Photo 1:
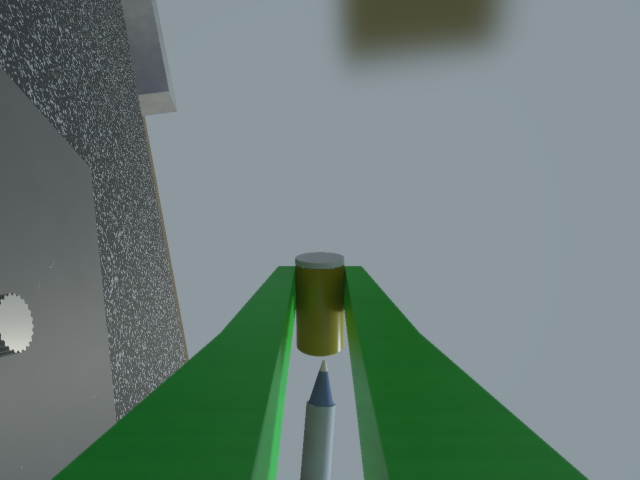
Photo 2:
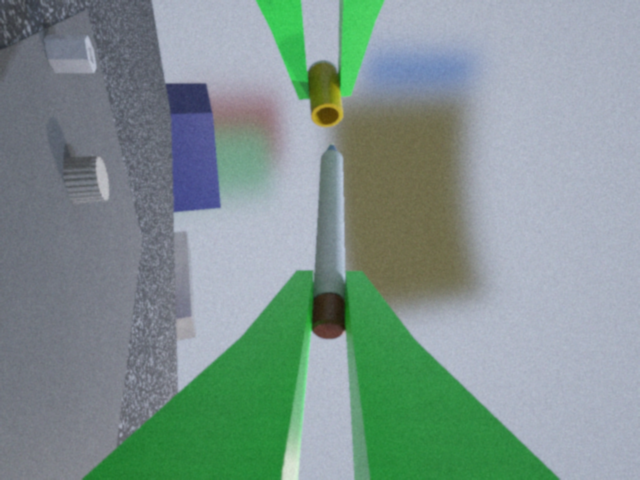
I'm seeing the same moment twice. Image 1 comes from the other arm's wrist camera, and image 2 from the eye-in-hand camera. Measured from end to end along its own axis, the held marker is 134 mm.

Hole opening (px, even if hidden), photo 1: [320, 345]
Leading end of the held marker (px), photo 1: [324, 360]
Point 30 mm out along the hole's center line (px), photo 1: [320, 411]
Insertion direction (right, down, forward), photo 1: [0.00, -0.98, -0.18]
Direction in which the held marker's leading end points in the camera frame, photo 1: [0.08, -0.98, 0.15]
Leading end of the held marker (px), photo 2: [331, 143]
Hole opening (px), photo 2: [327, 116]
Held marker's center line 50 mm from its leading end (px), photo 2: [330, 192]
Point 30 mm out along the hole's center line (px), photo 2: [331, 155]
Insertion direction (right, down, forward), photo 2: [-0.07, -0.89, 0.45]
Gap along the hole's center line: 11.9 mm
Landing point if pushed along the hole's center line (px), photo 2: [330, 128]
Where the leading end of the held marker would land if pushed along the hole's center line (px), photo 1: [324, 334]
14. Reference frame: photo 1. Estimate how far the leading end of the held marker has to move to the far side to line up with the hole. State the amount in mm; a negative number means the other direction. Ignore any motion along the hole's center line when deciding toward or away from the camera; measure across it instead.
-10.7
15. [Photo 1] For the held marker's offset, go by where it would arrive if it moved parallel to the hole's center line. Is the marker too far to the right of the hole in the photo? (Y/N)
Y
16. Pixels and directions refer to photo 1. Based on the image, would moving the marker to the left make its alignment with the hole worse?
No
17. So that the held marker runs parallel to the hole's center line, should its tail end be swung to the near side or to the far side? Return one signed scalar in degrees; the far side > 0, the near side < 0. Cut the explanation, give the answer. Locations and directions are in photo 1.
19.1
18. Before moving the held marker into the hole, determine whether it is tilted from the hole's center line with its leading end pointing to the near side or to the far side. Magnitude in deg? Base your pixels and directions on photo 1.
Far side, 19.1 degrees
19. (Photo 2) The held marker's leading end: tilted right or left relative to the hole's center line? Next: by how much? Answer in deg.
Right, 3.8 degrees
